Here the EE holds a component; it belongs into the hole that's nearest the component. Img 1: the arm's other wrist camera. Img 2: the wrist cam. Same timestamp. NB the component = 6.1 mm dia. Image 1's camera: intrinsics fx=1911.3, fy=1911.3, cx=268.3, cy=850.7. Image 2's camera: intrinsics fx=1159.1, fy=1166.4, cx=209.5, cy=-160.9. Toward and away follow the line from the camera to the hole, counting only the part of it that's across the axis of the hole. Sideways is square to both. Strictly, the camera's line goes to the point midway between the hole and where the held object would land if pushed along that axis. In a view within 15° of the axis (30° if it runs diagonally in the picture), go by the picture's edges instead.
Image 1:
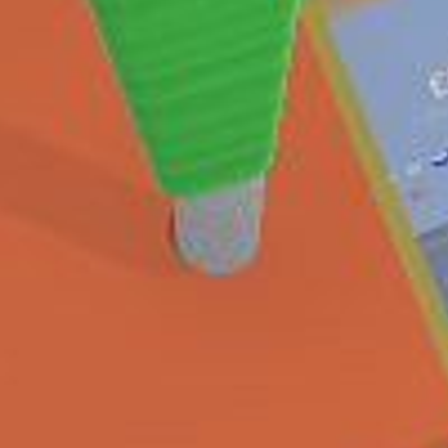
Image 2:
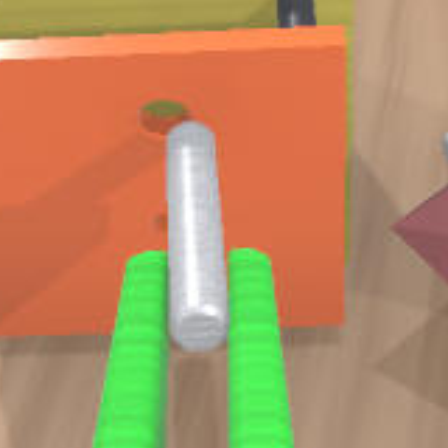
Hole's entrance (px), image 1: (208, 225)
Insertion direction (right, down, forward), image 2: [0.00, -0.60, 0.80]
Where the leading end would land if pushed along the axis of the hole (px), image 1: (228, 261)
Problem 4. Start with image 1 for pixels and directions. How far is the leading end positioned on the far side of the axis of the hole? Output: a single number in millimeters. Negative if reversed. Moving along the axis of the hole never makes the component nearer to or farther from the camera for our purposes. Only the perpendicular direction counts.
-3.5
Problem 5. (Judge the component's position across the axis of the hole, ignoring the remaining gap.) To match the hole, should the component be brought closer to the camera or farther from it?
Farther
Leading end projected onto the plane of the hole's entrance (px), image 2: (190, 116)
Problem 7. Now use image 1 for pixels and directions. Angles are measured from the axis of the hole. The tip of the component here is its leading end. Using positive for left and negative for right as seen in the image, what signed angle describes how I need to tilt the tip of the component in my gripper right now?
-14°
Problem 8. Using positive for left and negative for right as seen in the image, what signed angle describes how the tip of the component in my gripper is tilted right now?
14°
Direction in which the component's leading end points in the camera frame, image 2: [-0.05, -0.37, 0.93]
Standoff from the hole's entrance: 3.6 mm
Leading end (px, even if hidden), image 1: (217, 238)
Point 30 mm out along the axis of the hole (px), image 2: (154, 341)
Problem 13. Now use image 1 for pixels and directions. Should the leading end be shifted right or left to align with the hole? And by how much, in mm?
0.1 mm left
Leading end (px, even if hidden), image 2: (190, 139)
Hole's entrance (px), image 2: (163, 119)
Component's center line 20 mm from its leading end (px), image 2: (196, 251)
